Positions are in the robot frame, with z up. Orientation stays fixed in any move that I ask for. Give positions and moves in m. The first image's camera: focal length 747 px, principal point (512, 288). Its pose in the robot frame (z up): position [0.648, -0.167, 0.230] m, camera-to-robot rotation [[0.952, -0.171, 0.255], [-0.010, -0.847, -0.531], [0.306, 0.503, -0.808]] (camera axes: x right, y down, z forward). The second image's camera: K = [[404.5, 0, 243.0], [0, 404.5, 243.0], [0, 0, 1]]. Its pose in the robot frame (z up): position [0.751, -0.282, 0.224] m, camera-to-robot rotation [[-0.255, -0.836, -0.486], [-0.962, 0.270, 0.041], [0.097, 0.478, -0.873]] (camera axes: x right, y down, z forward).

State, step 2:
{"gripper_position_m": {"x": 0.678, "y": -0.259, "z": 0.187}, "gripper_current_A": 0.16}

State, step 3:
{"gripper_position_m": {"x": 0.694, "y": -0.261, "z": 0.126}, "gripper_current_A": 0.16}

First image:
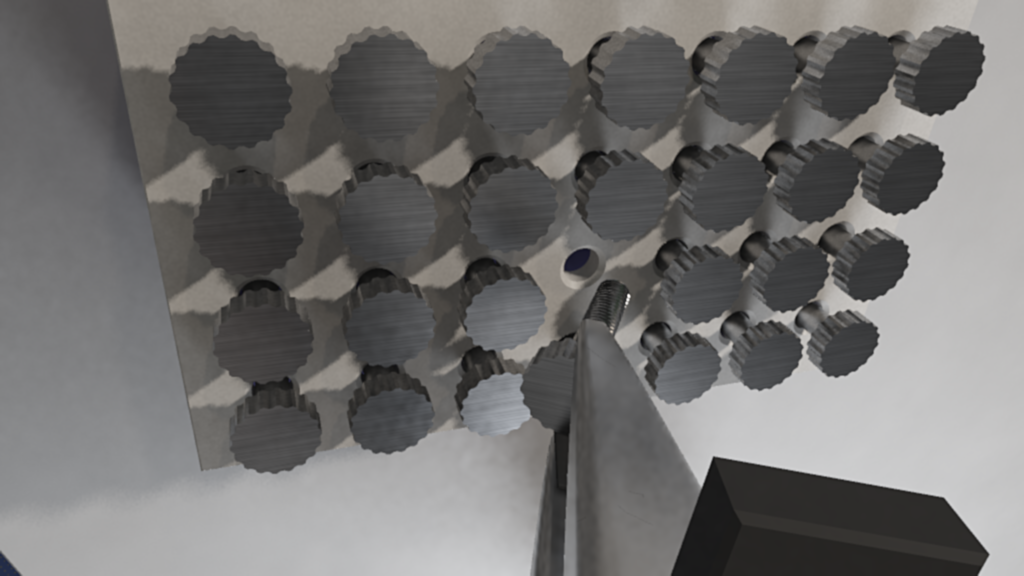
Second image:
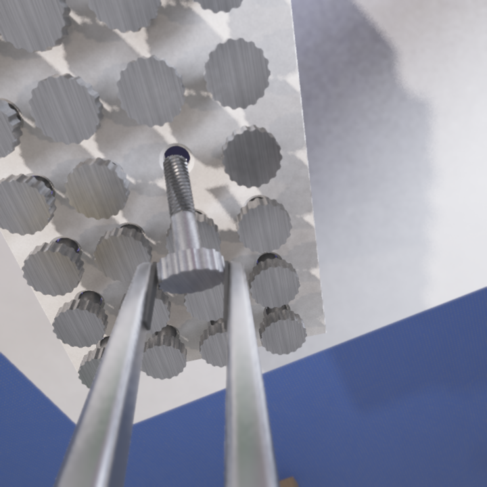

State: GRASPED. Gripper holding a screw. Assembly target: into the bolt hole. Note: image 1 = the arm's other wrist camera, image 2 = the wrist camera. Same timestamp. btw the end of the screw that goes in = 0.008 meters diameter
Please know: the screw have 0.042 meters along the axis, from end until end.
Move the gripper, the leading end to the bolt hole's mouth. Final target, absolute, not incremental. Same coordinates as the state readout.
{"x": 0.691, "y": -0.260, "z": 0.114}
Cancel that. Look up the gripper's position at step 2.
{"x": 0.678, "y": -0.259, "z": 0.187}
